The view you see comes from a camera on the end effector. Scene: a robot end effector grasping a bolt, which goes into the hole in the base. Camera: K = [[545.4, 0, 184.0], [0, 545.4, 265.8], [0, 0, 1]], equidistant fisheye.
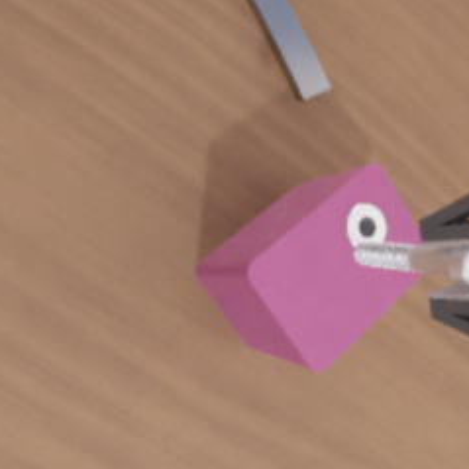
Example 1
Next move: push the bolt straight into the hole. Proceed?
No. Swing the bolt's rear end 5.2 degrees up in the image, pivoting on its leading end. Move the bolt 7 mm up in the image and 23 mm away from the camera. Then guide it straight in.
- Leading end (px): (363, 252)
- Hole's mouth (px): (367, 227)
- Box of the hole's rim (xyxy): [358, 215, 376, 238]
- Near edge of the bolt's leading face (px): (353, 253)
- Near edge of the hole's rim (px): (358, 228)
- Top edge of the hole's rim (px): (366, 215)
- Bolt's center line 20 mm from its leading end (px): (416, 258)
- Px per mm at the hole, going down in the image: 3.2
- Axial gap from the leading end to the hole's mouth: 31 mm
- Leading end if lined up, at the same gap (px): (430, 220)
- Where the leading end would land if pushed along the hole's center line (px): (305, 254)
